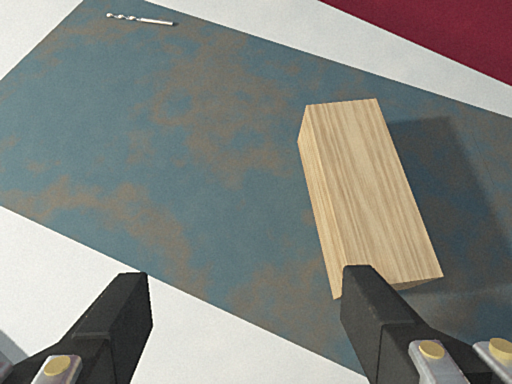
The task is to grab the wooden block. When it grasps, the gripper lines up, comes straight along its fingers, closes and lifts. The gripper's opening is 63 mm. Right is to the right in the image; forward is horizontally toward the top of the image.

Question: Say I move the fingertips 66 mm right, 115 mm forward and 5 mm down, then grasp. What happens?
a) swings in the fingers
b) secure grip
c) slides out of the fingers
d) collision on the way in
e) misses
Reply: e

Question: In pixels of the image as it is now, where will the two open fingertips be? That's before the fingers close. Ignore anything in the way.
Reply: (318, 61) and (441, 60)

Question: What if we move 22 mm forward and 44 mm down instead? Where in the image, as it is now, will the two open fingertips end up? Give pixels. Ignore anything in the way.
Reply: (182, 263) and (312, 259)

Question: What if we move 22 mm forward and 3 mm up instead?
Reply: (157, 234) and (335, 228)

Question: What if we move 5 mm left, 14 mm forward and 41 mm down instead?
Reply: (167, 278) and (303, 274)

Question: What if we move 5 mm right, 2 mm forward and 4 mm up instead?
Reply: (163, 293) and (358, 286)

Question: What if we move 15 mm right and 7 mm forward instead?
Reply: (197, 277) and (380, 271)

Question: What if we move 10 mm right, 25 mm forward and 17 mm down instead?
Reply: (194, 240) and (346, 236)

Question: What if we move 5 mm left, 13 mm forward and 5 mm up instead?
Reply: (136, 256) and (324, 251)
